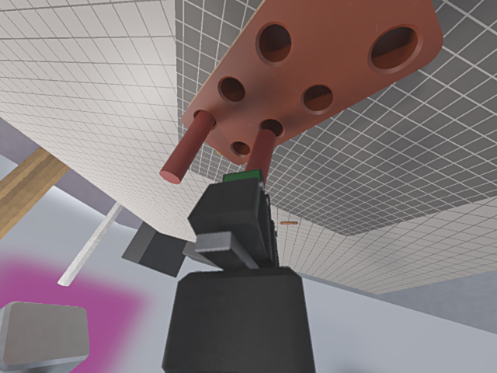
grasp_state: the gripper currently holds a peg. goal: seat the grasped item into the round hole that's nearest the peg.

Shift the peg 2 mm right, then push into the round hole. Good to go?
No. Swing the peg's back end 2 degrees left and 7 degrees away from the camera, pivoting on its tip. Then make that move, and slide it straight in.
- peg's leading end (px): (265, 138)
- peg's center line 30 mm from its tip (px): (259, 161)
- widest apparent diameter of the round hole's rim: 23 px
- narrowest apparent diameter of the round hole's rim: 18 px
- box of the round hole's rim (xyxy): [260, 120, 282, 138]
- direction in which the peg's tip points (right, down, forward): [0.23, -0.76, 0.61]
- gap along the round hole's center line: 12 mm
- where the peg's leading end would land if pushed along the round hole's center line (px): (269, 128)
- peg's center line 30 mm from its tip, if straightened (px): (256, 164)
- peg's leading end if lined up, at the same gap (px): (268, 139)
